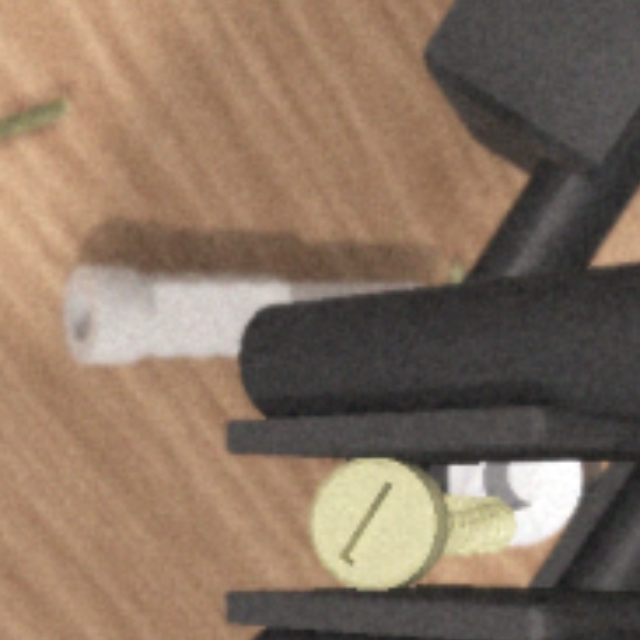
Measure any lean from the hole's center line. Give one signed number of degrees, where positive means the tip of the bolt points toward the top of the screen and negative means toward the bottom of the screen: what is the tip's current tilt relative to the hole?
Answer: -3.0

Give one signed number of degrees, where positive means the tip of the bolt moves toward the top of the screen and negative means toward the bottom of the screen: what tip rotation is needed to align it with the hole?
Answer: 3.0

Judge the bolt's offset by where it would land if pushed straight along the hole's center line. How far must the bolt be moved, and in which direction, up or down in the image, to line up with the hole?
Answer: 3.1 mm up

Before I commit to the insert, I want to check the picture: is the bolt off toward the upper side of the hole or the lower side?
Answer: It's off toward the lower side in the picture.

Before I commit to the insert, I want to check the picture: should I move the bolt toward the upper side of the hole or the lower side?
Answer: Move it toward the upper side in the picture.

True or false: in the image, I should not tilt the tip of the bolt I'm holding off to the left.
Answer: False

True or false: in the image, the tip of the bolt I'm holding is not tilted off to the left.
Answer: True

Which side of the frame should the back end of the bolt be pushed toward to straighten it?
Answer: Right
